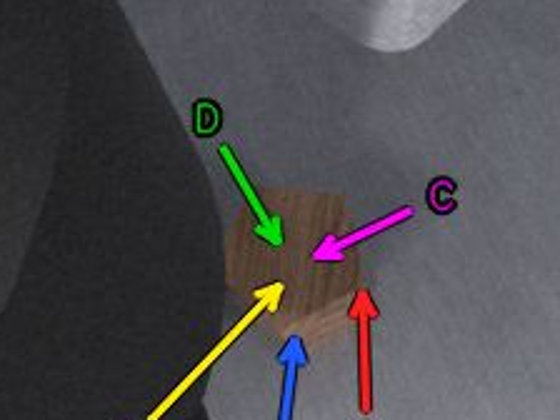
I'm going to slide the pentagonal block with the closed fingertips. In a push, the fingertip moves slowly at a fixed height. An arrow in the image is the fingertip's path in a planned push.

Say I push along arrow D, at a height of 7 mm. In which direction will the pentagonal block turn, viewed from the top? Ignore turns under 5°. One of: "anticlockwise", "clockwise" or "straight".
straight
